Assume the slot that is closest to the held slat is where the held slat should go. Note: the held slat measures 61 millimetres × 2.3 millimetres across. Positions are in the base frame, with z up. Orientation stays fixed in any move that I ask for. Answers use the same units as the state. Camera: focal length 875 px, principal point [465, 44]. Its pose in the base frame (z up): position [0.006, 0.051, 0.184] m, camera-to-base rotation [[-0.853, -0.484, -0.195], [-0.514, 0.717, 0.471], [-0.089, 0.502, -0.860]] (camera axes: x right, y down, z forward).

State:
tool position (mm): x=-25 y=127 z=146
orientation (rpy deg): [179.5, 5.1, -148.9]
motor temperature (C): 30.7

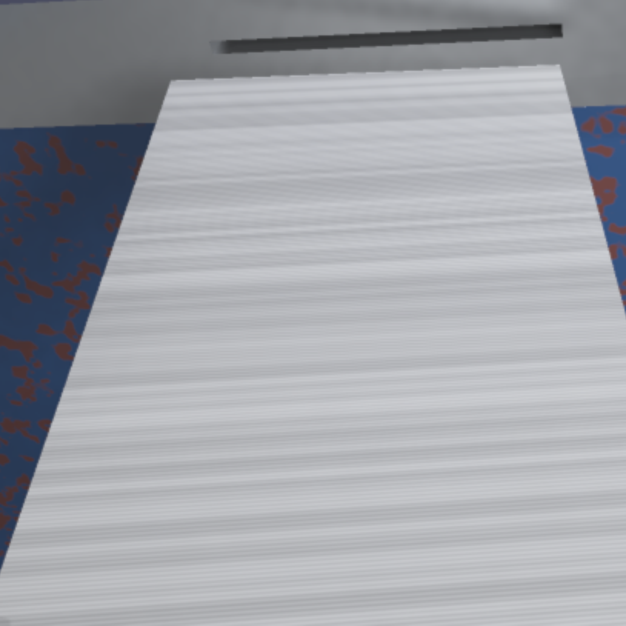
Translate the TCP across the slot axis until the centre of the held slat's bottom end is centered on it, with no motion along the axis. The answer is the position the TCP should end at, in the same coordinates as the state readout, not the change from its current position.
x=-25 y=127 z=146
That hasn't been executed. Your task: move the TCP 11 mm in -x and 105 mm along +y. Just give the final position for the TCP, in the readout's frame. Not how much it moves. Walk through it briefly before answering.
Now at x=-25 y=127 z=146
Move by x=-11 y=105 z=0
x: -25 - 11 = -36
y: 127 + 105 = 232
z: 146 + 0 = 146
=> x=-36 y=232 z=146
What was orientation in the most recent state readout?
[179.5, 5.1, -148.9]
